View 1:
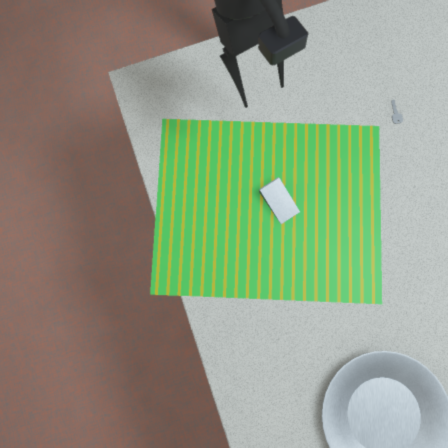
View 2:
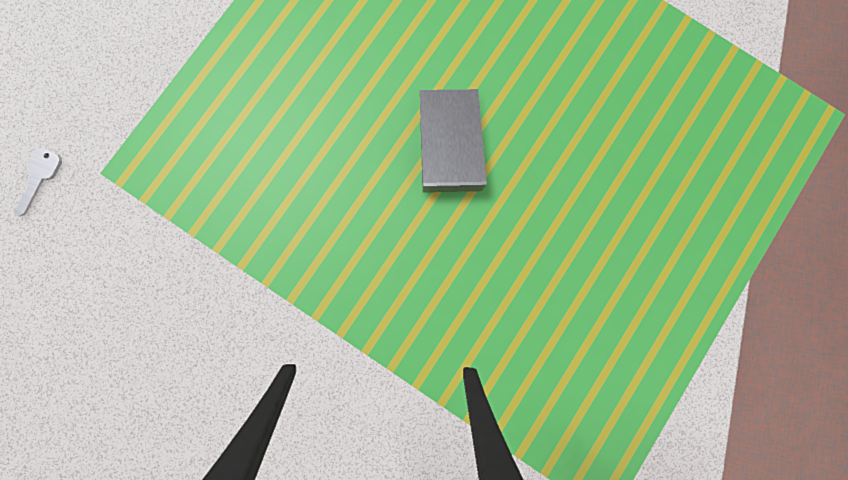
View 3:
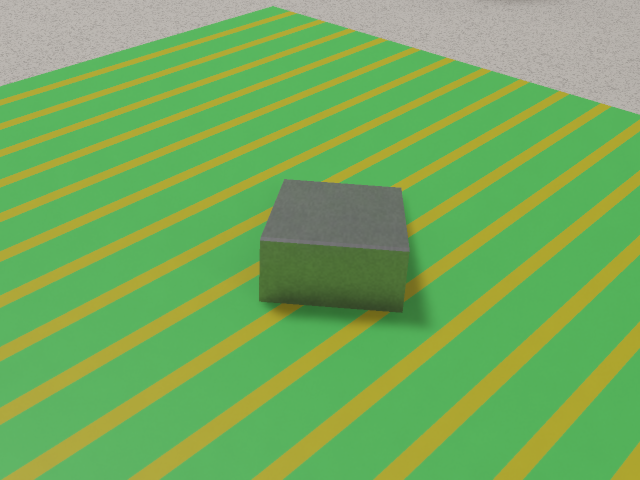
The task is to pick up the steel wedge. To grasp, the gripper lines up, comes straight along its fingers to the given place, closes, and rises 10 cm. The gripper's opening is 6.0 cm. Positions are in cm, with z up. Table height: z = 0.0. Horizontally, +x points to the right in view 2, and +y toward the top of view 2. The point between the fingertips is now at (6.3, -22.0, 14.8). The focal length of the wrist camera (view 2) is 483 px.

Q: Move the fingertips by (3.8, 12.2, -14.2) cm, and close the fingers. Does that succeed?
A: Yes.

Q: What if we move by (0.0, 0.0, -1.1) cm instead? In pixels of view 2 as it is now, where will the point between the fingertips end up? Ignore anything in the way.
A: (381, 365)

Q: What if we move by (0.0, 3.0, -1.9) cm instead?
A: (383, 286)

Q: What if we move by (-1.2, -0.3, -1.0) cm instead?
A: (349, 374)

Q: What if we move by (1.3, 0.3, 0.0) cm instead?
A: (416, 361)
